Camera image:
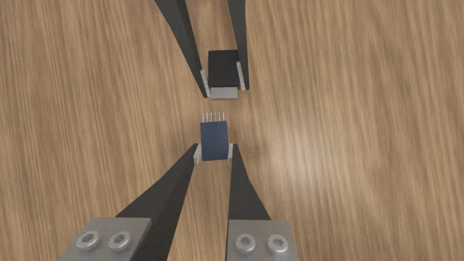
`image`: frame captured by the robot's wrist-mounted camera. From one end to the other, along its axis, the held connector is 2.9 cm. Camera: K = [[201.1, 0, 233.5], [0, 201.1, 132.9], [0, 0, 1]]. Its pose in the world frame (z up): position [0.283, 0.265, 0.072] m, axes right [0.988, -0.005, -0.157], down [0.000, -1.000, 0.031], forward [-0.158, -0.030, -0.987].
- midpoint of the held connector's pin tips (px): (213, 113)
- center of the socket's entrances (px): (224, 99)
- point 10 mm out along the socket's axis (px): (224, 114)
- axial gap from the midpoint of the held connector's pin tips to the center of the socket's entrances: 10 mm
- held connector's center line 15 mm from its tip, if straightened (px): (212, 136)

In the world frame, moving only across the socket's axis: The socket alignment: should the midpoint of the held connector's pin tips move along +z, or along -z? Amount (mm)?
Hard to tell from this view: probably between 13 mm -z and 3 mm -z. I'd look again from closer, or from another side.

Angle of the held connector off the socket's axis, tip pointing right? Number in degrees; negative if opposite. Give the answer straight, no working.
-4

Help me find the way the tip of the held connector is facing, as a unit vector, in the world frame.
[-0.09, 0.99, -0.12]

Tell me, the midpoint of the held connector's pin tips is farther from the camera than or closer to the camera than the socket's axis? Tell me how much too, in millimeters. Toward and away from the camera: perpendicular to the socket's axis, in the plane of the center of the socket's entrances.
Hard to tell from this view: somewhere between 13 mm closer and 1 mm farther. I'd look again from closer, or from another side.

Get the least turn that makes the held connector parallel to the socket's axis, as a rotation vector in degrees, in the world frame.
[3, 0, -5]

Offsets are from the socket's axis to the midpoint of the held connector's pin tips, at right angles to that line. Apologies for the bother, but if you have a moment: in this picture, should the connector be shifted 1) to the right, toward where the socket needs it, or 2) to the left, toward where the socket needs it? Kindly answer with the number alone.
1

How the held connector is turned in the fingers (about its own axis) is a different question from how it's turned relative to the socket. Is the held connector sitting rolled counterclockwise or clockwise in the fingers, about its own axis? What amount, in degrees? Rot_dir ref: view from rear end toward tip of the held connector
0°

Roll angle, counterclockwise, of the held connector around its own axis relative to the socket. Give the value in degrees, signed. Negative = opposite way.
-4
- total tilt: 6°
